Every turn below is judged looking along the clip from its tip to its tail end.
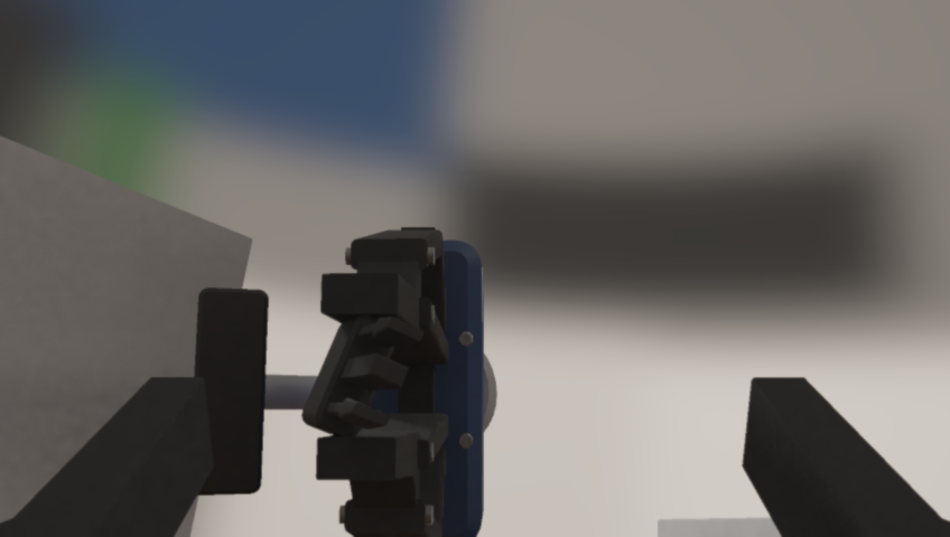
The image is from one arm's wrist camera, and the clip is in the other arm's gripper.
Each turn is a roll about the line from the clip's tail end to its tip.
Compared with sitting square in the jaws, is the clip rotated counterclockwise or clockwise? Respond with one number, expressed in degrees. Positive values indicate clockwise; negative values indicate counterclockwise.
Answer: 21.8
